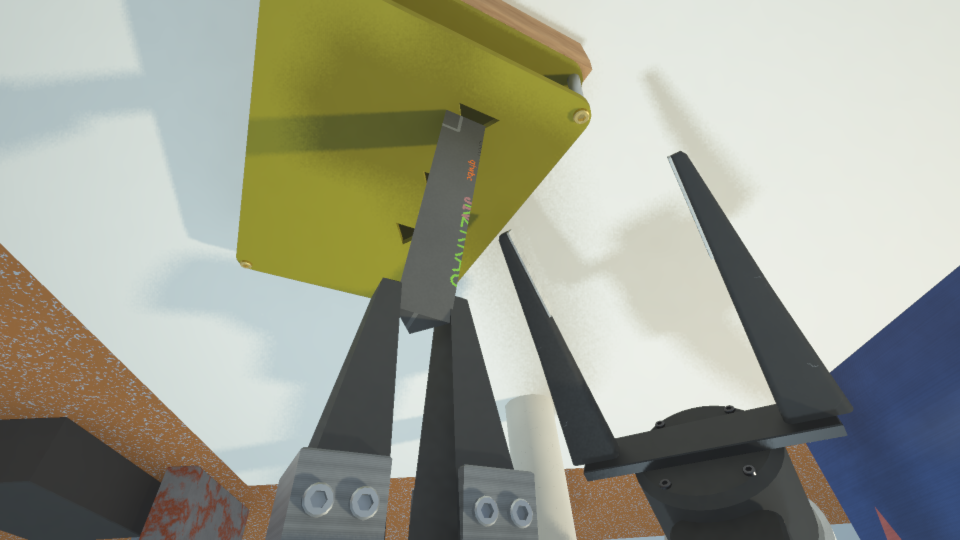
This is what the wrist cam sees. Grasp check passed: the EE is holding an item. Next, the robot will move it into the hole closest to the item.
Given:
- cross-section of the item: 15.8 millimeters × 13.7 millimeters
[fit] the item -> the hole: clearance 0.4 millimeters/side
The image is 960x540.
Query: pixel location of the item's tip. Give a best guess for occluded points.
(461, 127)
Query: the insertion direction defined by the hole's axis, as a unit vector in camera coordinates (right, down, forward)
[0.00, -0.82, 0.58]
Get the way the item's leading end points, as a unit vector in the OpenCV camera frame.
[0.12, -0.82, 0.56]
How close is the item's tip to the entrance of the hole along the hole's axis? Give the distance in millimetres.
0.7 mm
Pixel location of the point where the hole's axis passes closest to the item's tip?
(473, 122)
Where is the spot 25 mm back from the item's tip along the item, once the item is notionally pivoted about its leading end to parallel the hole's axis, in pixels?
(460, 172)
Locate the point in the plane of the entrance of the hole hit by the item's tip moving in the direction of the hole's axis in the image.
(461, 125)
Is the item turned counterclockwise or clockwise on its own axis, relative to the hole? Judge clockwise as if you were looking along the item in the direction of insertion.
Counterclockwise
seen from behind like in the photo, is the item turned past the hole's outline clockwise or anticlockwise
anticlockwise
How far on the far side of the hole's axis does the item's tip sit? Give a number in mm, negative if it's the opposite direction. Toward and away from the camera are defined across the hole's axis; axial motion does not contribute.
+2.0
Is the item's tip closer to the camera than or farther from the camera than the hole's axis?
Farther
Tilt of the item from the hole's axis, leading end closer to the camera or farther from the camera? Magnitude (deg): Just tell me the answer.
1° closer
